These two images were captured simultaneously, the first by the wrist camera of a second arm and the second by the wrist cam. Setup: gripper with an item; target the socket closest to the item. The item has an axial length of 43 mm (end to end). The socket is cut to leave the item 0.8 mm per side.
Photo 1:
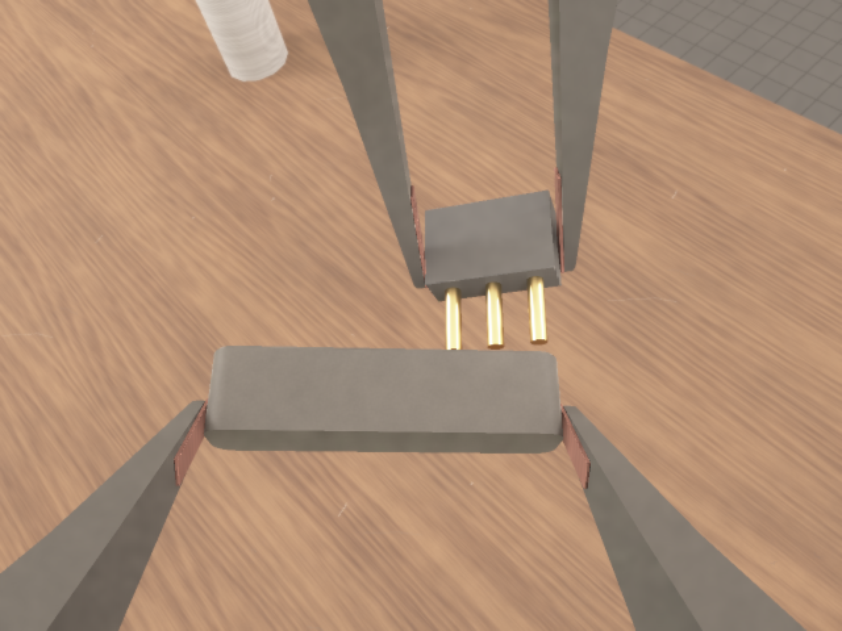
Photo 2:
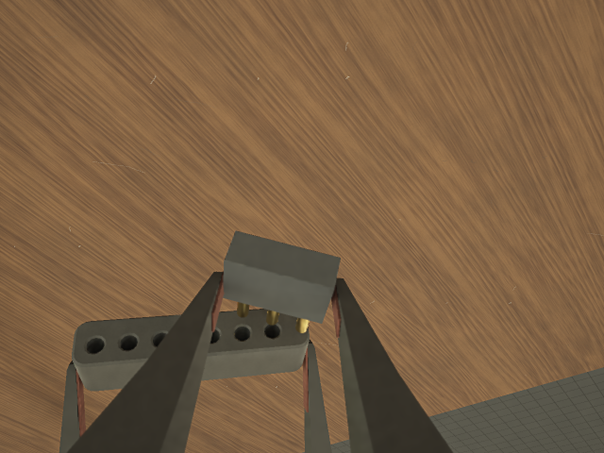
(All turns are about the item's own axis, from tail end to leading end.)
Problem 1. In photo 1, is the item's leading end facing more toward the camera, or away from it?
Toward
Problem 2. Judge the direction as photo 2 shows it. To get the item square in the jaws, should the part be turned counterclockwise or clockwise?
Counterclockwise
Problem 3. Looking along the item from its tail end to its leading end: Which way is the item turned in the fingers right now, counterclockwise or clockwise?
Clockwise
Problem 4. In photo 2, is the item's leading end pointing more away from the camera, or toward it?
Away
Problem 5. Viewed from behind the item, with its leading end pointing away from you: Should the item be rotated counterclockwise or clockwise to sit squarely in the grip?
Counterclockwise
